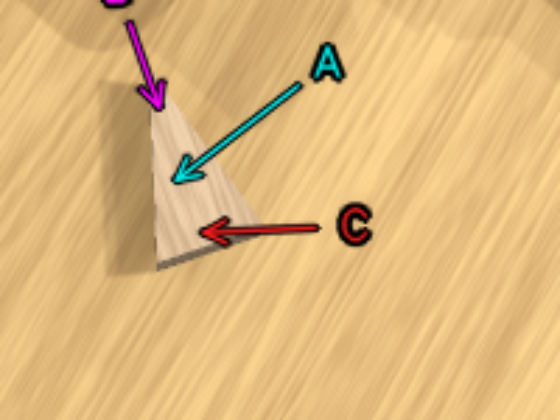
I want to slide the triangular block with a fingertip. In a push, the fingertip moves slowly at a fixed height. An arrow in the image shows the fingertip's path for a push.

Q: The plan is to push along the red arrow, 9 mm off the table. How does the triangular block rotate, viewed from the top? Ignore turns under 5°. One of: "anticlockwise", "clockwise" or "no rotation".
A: clockwise
